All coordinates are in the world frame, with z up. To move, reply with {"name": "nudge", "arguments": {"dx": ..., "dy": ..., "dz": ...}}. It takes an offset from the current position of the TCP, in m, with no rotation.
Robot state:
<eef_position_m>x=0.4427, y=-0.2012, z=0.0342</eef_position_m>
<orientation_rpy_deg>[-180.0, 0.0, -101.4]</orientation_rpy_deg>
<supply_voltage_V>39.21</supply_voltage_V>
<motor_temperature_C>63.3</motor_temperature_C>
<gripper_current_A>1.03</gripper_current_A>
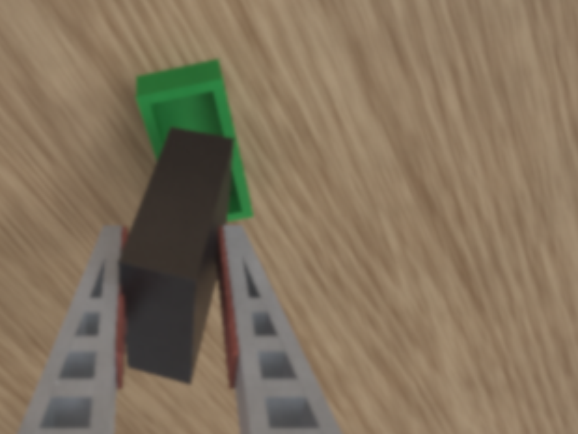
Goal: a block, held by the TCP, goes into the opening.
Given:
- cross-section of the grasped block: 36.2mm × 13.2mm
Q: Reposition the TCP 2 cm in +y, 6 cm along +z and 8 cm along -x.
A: {"name": "nudge", "arguments": {"dx": -0.0800, "dy": 0.0200, "dz": 0.0600}}
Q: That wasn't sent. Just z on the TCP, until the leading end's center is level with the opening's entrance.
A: {"name": "nudge", "arguments": {"dx": 0.0000, "dy": 0.0000, "dz": -0.0105}}
